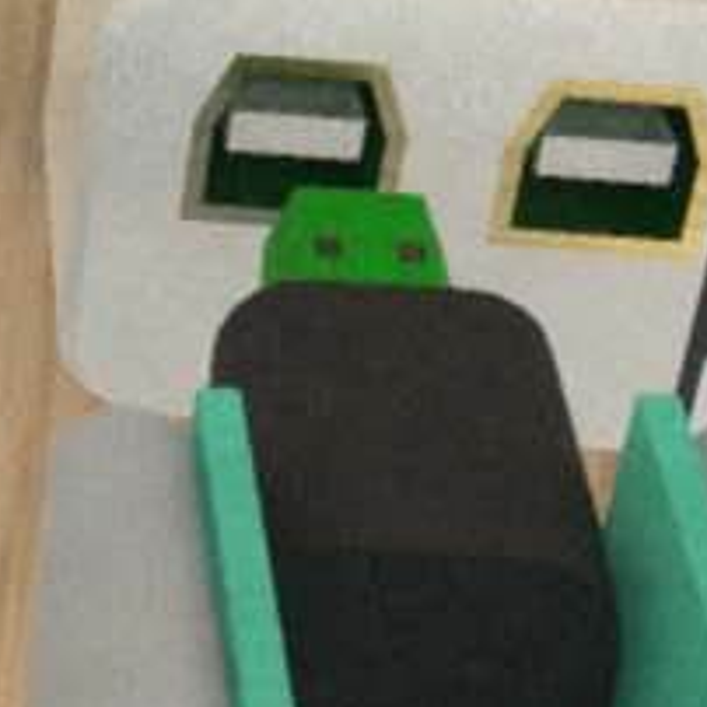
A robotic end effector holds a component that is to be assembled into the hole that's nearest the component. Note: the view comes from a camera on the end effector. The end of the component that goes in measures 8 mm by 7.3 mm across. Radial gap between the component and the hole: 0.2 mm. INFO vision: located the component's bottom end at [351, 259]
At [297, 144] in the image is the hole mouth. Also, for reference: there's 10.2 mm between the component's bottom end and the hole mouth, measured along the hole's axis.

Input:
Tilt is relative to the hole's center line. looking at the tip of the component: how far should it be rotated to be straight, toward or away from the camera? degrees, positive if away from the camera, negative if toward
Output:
-5°
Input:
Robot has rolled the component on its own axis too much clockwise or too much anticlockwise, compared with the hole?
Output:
anticlockwise
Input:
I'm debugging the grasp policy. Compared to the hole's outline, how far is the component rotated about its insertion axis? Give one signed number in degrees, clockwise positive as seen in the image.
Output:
-3°
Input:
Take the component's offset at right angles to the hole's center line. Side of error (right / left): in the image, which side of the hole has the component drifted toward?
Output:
Right
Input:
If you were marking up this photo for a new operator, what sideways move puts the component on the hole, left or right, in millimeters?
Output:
Left, 1.3 mm
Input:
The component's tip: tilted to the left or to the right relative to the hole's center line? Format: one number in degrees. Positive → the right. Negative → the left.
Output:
2
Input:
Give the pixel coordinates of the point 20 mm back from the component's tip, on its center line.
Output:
[393, 511]
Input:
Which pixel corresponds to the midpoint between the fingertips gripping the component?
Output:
[402, 561]
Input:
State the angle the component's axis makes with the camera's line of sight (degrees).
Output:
30°
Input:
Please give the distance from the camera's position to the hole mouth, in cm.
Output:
14.9 cm
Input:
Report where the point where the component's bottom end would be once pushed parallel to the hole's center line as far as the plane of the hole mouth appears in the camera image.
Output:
[324, 139]
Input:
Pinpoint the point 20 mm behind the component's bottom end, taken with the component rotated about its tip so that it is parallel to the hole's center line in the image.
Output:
[417, 546]
